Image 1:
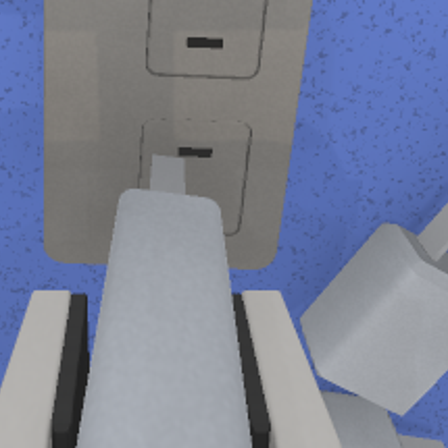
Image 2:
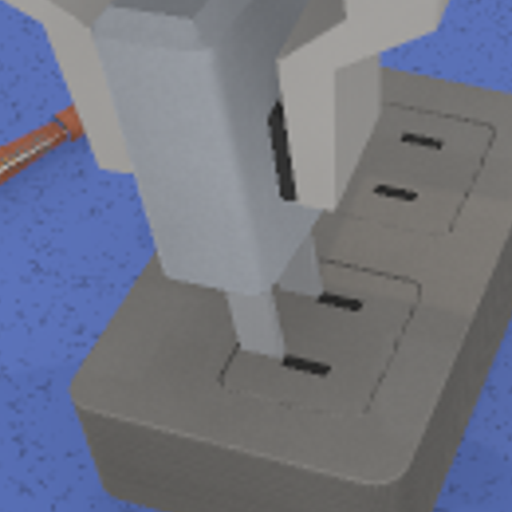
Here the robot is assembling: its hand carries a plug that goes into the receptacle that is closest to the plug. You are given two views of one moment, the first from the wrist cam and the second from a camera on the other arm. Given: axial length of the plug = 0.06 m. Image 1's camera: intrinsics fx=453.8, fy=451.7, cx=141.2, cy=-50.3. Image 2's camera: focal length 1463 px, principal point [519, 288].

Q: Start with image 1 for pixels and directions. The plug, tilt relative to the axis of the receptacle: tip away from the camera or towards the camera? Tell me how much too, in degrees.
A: Away, 4°
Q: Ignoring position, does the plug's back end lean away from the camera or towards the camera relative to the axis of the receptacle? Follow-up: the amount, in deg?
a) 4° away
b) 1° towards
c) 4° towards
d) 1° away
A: c
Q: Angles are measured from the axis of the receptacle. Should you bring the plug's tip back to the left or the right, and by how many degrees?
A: The left, 4°
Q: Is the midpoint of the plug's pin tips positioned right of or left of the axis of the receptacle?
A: Left
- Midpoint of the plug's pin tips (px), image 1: [164, 186]
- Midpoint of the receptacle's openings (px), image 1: [192, 179]
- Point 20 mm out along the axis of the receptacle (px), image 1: [207, 267]
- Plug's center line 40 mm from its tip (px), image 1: [157, 422]
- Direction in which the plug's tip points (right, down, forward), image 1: [0.07, -0.17, 0.98]
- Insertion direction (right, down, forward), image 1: [-0.01, -0.22, 0.97]
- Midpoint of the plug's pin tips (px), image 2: [283, 321]
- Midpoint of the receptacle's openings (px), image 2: [323, 333]
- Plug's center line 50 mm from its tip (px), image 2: [215, 28]
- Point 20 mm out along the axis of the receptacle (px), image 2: [310, 237]
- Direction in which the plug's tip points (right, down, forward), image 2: [0.05, 0.72, 0.69]
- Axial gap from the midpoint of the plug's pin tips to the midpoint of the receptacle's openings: 1 mm
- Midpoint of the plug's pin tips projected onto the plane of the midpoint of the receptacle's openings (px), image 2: [284, 327]
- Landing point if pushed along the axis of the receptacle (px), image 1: [164, 181]
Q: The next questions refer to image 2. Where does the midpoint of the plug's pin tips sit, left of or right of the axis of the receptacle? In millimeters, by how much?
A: Left, 5 mm
